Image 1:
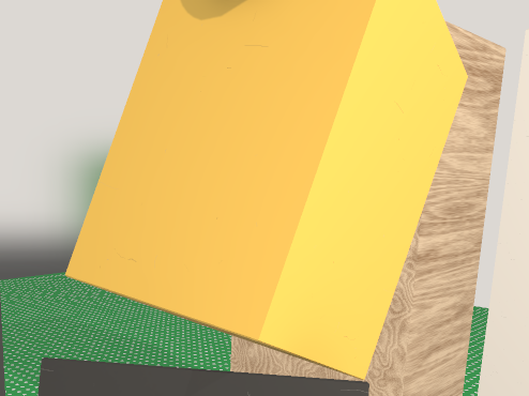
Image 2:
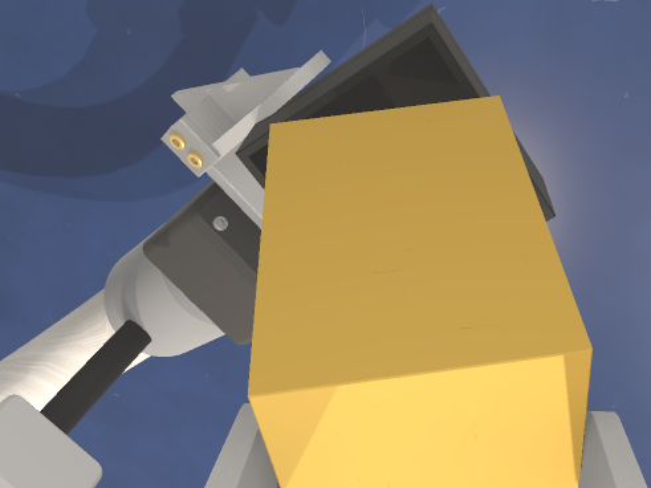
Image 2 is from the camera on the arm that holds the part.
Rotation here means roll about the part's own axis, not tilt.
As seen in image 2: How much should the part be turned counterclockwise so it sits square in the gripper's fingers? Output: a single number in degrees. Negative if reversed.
-5
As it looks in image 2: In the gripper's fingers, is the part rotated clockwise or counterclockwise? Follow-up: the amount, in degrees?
5° counterclockwise
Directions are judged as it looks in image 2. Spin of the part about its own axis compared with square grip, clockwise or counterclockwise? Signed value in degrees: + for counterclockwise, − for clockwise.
5
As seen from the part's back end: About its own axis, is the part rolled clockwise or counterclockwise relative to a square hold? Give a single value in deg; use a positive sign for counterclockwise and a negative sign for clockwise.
5
